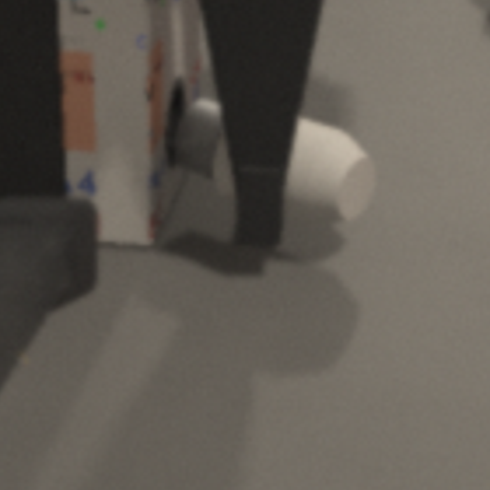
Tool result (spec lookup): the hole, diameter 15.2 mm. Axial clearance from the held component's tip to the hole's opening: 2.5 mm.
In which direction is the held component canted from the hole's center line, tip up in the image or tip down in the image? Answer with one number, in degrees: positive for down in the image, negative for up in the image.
-11
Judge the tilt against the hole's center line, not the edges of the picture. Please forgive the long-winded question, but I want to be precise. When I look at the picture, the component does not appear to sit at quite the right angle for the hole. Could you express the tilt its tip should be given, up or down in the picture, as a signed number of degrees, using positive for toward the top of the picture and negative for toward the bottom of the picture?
-11°
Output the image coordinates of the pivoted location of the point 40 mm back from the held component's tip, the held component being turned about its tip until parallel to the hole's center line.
(387, 148)
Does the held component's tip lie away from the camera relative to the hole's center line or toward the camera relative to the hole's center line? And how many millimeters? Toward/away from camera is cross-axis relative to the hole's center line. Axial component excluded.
Can't tell exactly from this view: probably between 8 mm toward and 6 mm away. A closer look or another angle would help.
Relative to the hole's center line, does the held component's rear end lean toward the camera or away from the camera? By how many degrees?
Toward, 25°
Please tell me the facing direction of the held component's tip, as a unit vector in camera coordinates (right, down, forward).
[-0.86, -0.24, 0.45]
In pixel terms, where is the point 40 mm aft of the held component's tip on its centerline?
(353, 187)
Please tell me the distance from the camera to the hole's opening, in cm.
35.0 cm
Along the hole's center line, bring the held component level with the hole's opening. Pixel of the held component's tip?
(176, 131)
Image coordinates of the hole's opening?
(175, 122)
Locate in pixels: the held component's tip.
(188, 132)
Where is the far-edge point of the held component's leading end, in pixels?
(202, 135)
